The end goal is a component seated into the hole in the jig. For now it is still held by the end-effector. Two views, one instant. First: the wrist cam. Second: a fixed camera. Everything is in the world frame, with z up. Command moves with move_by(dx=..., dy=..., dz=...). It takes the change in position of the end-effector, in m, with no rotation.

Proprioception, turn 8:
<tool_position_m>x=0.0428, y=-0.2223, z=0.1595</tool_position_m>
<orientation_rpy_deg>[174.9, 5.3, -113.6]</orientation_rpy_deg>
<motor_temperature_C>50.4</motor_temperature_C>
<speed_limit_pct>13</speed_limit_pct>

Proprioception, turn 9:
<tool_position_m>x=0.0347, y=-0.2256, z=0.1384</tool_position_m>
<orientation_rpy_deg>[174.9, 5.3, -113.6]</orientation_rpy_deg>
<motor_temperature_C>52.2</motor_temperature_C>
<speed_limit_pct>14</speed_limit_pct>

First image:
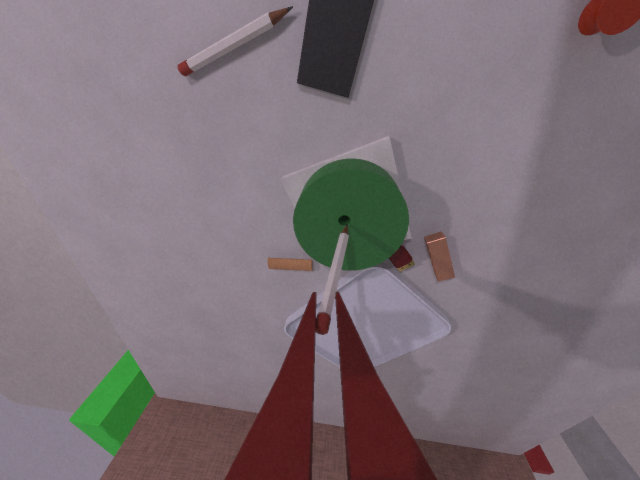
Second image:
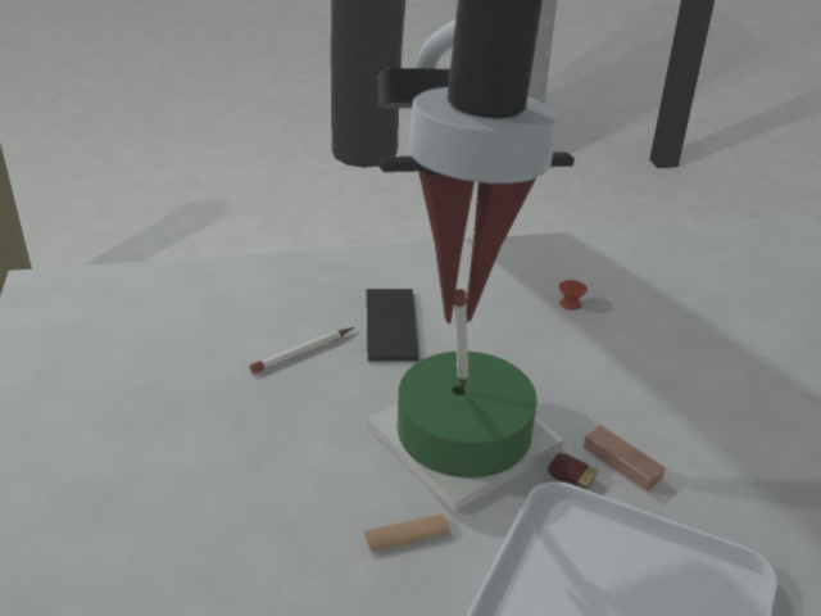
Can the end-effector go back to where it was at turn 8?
move_by(dx=0.0081, dy=0.0033, dz=0.0211)
